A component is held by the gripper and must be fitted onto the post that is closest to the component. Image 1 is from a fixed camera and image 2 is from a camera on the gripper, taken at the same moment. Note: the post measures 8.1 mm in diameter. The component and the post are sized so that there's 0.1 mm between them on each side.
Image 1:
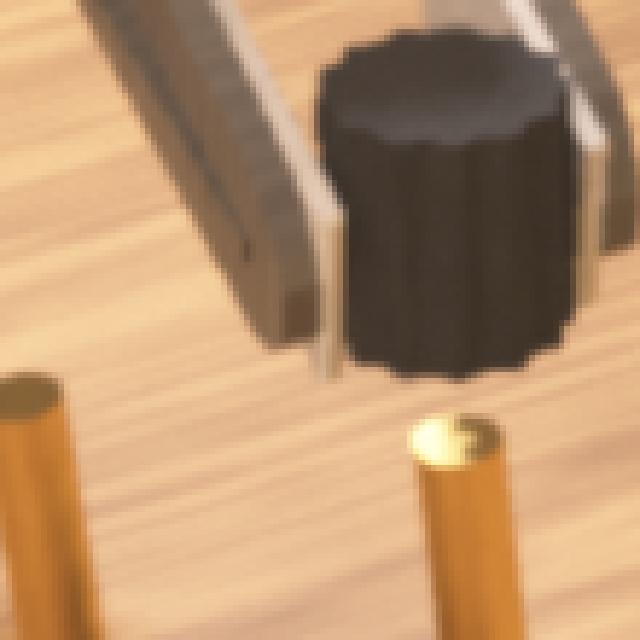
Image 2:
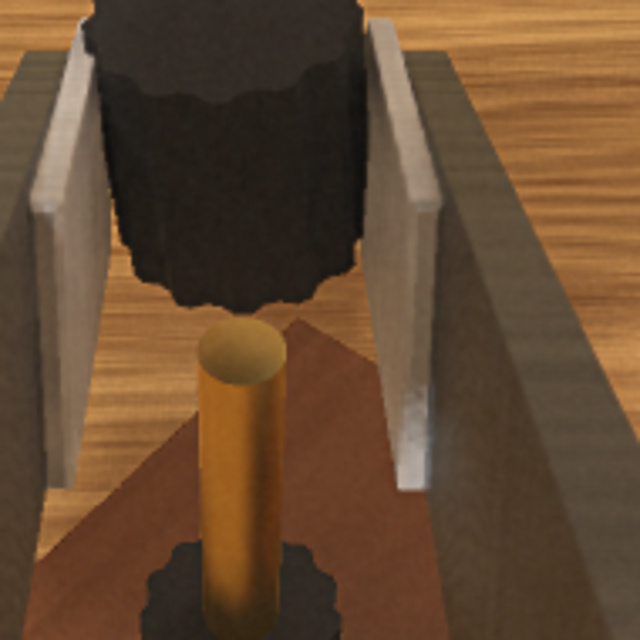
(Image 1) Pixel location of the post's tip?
(458,439)

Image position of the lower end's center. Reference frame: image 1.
(449,318)

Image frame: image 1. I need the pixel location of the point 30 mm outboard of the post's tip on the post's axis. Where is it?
(422,144)

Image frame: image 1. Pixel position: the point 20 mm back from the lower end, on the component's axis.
(443,112)

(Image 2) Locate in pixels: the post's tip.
(241,351)

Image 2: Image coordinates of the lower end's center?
(245,221)

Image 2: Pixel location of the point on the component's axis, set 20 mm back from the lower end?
(224,37)

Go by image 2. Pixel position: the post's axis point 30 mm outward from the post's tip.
(242,95)

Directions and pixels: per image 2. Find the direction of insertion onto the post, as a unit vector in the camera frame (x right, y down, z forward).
[0.00, 0.75, 0.66]

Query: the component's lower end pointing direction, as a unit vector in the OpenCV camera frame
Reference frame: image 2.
[0.08, 0.75, 0.66]

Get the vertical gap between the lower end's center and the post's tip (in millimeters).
14 mm

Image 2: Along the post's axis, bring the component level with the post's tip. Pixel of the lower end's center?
(244,331)

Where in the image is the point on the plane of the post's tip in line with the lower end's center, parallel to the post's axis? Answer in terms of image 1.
(465,454)

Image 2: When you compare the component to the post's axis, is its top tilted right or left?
left

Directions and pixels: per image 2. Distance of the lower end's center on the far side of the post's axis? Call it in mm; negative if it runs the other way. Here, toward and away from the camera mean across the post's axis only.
2

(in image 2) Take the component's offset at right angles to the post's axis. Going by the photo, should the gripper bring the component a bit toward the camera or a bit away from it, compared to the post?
A bit toward the camera, 2 mm.

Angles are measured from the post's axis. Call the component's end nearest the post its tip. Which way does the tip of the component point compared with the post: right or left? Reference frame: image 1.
Left

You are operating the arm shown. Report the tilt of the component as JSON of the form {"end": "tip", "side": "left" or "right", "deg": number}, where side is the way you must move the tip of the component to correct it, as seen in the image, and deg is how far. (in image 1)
{"end": "tip", "side": "right", "deg": 5}

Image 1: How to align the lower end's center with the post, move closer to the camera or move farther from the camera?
farther

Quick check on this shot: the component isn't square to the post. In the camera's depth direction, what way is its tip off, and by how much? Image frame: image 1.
Toward the camera, 2°

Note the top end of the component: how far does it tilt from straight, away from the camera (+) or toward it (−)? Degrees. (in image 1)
2°
